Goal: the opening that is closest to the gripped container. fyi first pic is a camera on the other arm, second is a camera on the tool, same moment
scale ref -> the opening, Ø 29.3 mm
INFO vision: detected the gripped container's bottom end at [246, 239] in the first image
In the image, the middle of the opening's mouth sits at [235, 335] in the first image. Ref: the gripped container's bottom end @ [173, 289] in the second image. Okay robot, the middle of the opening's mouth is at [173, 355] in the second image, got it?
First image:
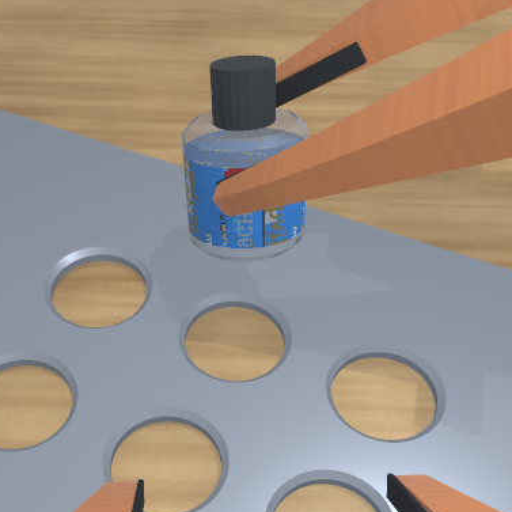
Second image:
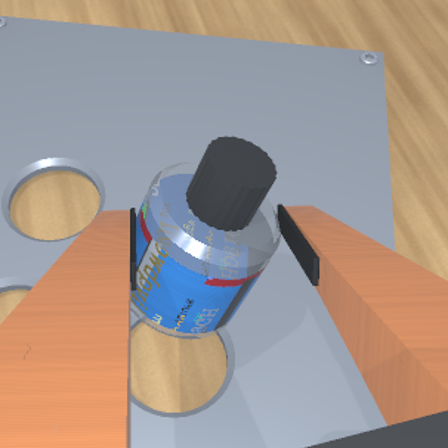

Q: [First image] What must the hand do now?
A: Swing the gripped container's back end 5° right and 20° closer to the camera, pivoting on its leading end. Move the gripped container 1.3 mm left. Then slide it straight in.
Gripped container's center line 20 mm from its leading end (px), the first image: [244, 158]
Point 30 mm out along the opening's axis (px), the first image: [240, 262]
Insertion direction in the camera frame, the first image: [0.00, 0.53, 0.85]
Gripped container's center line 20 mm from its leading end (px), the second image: [204, 231]
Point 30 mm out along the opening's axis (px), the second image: [173, 301]
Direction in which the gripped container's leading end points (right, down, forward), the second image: [-0.29, 0.73, 0.62]
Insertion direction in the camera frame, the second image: [0.03, 0.65, 0.76]
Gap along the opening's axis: 38.4 mm
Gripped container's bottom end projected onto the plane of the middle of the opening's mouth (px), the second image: [173, 359]
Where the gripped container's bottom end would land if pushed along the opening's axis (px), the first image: [239, 336]

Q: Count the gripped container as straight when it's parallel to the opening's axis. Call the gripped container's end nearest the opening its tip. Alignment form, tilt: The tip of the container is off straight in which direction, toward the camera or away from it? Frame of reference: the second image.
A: The tip is off straight by 10° toward the camera.
